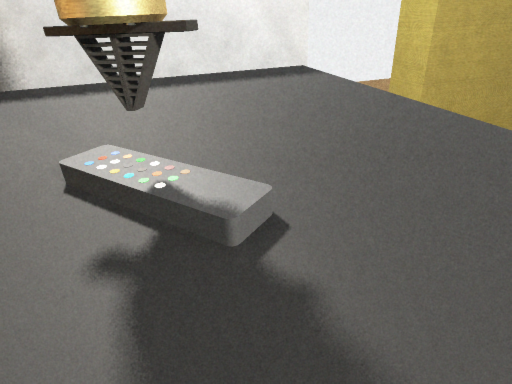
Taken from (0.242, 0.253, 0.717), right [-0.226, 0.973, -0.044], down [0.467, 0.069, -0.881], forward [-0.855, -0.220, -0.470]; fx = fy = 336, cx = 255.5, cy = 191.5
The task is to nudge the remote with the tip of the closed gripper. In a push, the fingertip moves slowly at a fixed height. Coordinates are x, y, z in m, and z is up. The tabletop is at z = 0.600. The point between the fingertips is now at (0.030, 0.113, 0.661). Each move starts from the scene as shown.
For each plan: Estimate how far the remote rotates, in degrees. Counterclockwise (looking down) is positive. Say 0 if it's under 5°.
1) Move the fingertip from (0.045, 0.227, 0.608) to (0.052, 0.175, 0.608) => -12
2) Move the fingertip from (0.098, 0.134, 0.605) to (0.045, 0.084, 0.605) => -10
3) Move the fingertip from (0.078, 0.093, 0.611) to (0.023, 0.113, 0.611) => -27
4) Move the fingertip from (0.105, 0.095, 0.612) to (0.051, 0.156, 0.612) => 22
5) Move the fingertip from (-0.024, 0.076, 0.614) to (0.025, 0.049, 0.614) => 18
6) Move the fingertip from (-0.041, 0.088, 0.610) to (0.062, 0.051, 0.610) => 36
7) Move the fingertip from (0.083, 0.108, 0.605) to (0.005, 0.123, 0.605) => -22
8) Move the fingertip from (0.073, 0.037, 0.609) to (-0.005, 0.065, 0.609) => -28
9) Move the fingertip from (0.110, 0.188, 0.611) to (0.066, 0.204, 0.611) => 17
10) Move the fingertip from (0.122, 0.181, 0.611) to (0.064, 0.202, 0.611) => 18
